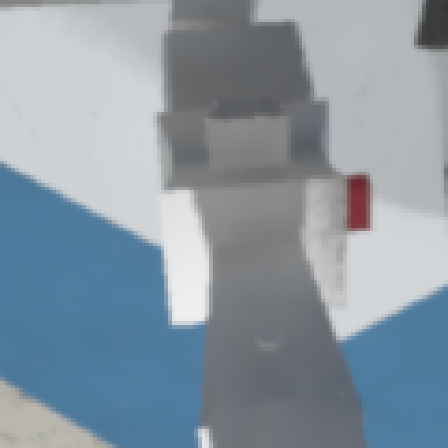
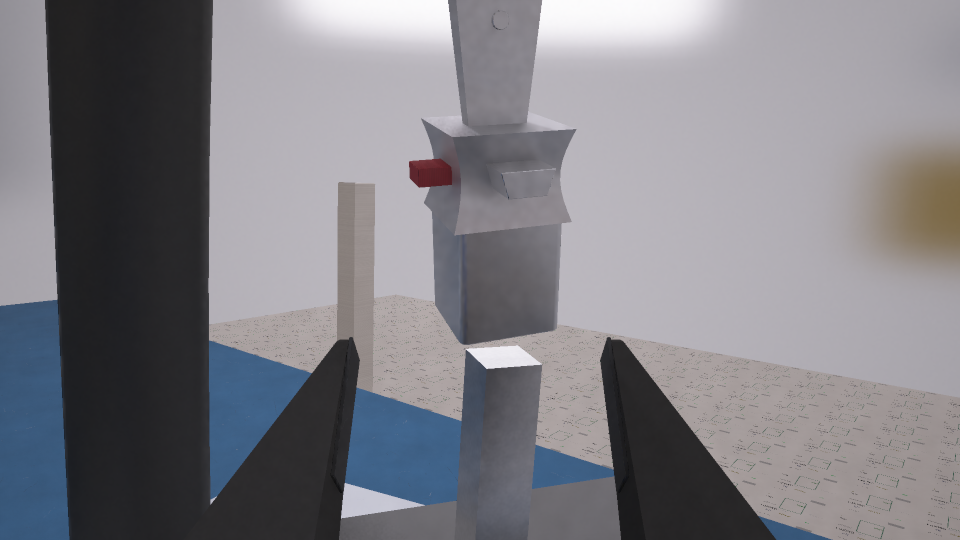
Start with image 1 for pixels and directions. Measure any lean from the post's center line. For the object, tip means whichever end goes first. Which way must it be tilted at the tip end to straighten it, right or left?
right
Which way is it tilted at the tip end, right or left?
left
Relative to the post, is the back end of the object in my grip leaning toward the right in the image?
Yes
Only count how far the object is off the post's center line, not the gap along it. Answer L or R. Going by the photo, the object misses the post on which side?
R
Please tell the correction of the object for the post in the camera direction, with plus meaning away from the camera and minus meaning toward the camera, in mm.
+1.8 mm
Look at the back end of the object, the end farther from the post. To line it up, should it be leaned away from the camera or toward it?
Away
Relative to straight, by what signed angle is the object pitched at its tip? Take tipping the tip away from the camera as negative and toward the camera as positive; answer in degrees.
-9°
